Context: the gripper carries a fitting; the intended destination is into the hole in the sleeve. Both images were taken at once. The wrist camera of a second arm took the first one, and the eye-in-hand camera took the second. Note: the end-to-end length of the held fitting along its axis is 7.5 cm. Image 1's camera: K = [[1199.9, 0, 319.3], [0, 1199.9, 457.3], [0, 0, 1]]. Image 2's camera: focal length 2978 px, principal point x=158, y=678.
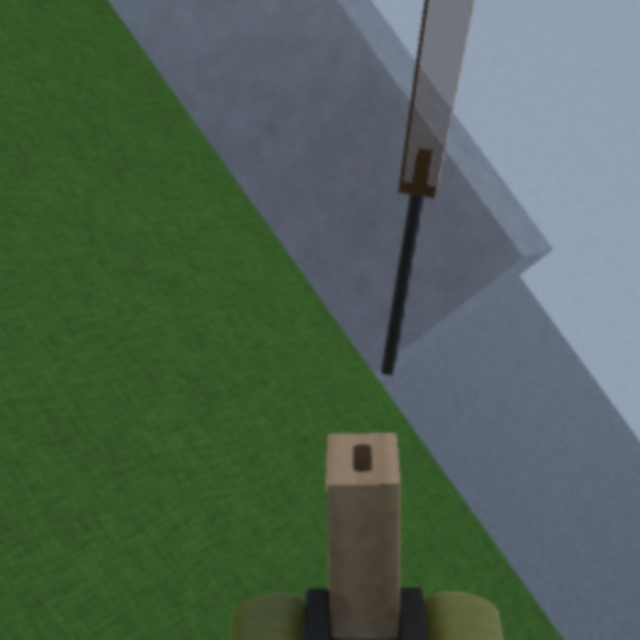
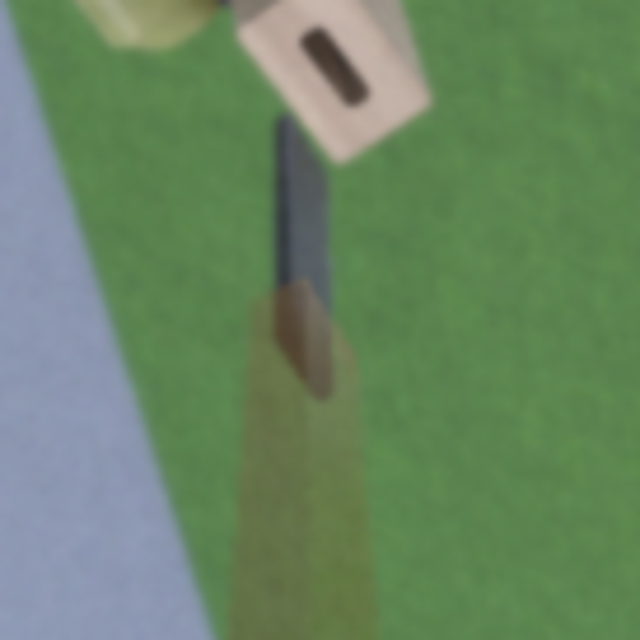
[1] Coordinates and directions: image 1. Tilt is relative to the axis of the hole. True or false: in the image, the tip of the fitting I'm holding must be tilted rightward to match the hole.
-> True

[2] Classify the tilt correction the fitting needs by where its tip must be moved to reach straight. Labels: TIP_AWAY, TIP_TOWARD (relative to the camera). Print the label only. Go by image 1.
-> TIP_AWAY

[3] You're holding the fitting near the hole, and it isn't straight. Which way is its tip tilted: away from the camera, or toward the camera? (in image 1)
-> toward

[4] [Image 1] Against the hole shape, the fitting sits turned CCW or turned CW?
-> CW

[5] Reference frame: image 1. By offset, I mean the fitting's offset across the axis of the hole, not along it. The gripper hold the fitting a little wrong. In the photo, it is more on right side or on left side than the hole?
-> Right side

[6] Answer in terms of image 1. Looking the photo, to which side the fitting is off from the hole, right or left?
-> Right

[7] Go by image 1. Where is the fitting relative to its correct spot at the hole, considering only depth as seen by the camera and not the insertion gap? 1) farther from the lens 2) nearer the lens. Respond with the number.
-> 2

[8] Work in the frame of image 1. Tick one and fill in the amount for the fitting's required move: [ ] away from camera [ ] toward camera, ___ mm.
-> Away from camera, 1.8 mm

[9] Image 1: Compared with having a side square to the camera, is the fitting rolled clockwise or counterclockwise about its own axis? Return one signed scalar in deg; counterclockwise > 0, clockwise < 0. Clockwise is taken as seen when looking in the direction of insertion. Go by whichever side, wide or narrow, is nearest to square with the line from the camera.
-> -1.9
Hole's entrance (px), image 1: x=362, y=457
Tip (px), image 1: x=388, y=366
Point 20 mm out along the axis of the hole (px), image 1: x=359, y=248
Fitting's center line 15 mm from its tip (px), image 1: x=417, y=196
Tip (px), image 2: x=300, y=147
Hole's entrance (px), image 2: x=335, y=67
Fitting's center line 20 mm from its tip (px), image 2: x=304, y=384
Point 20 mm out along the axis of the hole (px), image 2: x=380, y=237
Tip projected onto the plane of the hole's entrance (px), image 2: x=282, y=67
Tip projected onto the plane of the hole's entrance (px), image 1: x=389, y=466

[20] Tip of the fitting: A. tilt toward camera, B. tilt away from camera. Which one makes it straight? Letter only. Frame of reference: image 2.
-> B

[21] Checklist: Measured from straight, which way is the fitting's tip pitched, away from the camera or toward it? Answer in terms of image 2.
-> The tip is pitched 6.7° toward the camera.

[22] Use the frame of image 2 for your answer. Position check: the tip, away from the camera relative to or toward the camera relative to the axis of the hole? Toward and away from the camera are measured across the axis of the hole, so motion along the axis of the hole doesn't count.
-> Toward

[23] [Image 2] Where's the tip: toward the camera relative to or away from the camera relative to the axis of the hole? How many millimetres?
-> Toward, 0.9 mm

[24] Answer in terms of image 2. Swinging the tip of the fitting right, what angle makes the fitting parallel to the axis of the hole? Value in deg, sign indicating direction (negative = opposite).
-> -7.3

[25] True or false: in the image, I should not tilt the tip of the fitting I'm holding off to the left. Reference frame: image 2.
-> False
